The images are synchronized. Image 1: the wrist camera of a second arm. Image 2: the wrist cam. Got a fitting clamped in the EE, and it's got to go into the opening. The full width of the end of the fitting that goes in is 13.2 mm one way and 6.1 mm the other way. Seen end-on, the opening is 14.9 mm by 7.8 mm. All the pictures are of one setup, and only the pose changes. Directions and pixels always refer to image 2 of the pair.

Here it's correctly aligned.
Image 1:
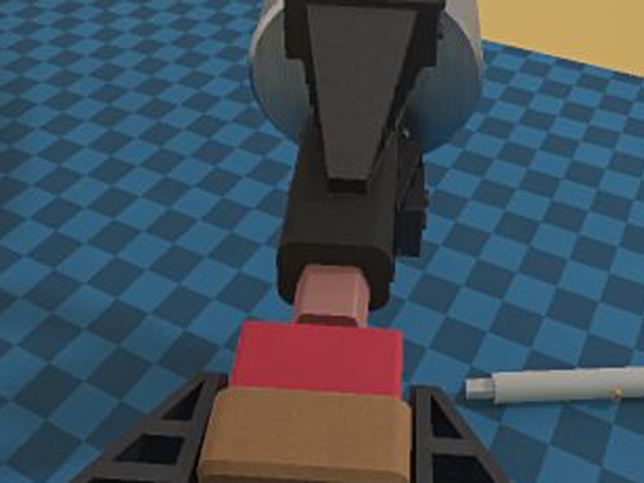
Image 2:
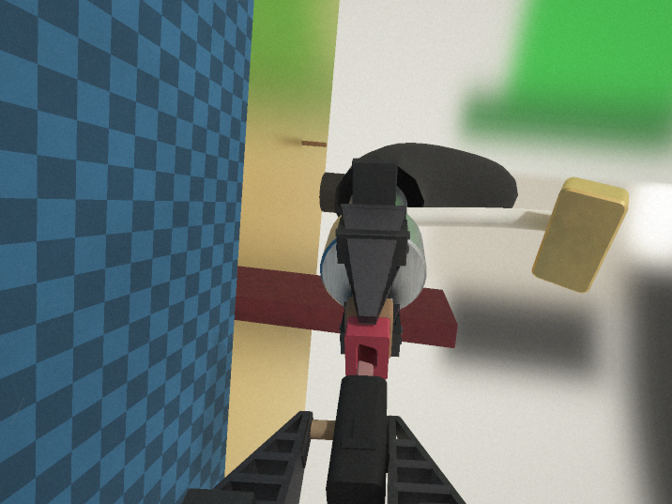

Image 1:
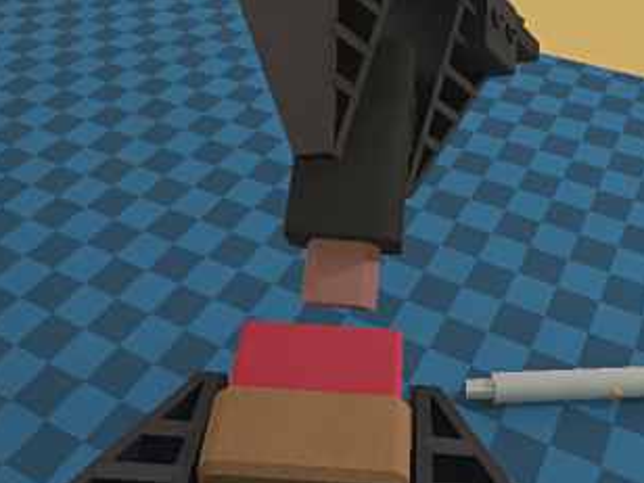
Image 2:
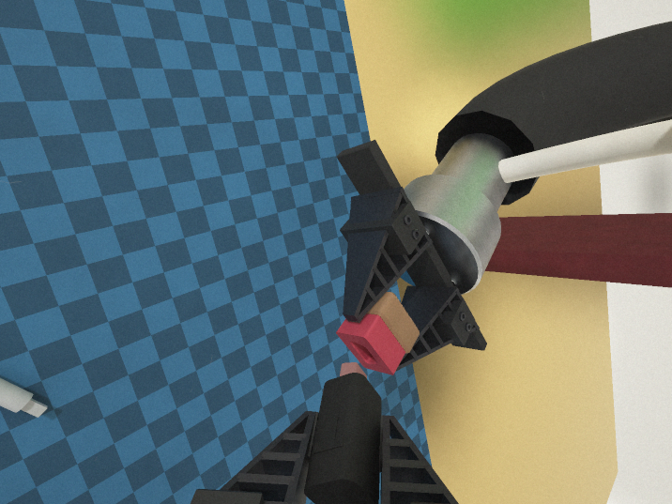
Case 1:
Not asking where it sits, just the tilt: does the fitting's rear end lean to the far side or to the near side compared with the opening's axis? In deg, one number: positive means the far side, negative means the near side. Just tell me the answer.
-26
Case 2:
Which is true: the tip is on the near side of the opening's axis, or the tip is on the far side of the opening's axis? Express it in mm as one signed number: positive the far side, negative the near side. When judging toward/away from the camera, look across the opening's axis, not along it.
-2.8
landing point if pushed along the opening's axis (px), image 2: (367, 352)
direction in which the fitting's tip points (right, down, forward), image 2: [0.05, -0.50, 0.87]

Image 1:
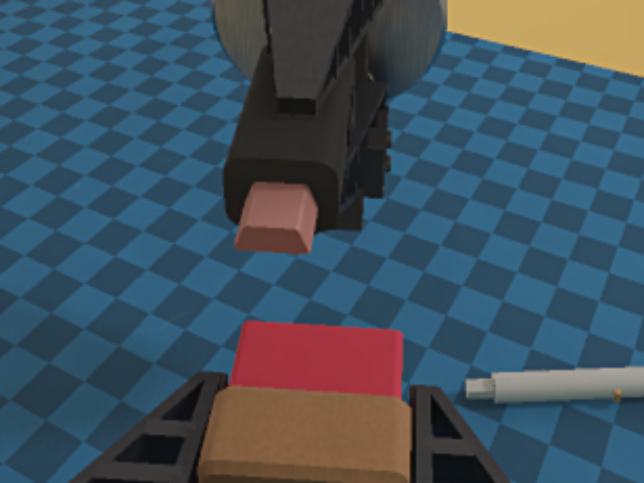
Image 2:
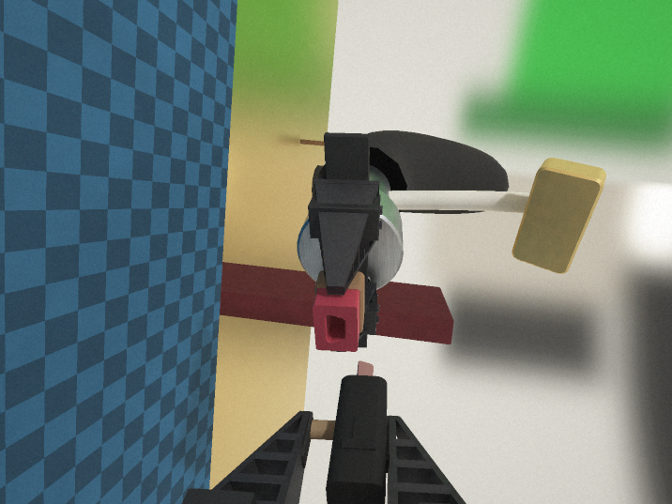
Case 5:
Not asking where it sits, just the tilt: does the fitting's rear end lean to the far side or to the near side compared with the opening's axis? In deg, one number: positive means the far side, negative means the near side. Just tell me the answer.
0
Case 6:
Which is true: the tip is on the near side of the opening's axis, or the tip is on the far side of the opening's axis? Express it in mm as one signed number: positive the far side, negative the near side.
+8.6
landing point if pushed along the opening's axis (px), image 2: (367, 348)
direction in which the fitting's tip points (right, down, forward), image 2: [0.05, -0.50, 0.87]
